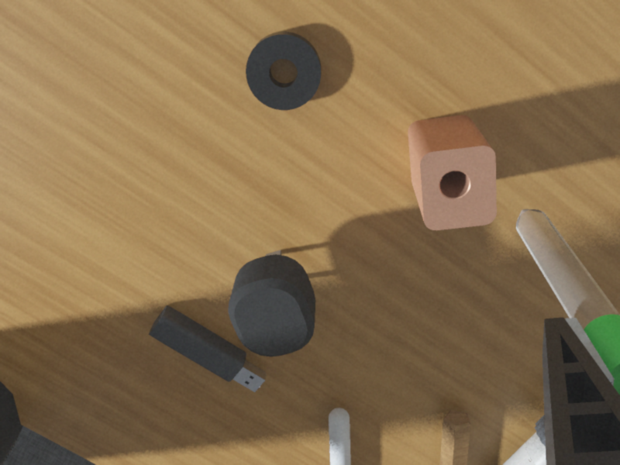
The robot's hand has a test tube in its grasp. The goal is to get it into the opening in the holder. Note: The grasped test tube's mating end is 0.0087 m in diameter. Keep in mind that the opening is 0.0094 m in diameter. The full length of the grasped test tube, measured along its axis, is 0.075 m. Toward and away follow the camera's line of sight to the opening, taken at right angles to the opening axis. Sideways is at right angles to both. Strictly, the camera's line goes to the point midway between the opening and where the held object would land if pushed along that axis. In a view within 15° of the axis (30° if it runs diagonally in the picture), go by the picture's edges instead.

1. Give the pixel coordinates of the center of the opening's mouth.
(454, 184)

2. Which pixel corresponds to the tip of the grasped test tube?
(524, 212)

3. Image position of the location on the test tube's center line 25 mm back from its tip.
(551, 252)

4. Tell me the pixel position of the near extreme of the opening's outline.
(447, 173)

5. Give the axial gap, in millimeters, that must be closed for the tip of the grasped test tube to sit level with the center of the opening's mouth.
26.0 mm

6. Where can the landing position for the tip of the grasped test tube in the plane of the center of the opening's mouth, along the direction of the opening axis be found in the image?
(502, 179)
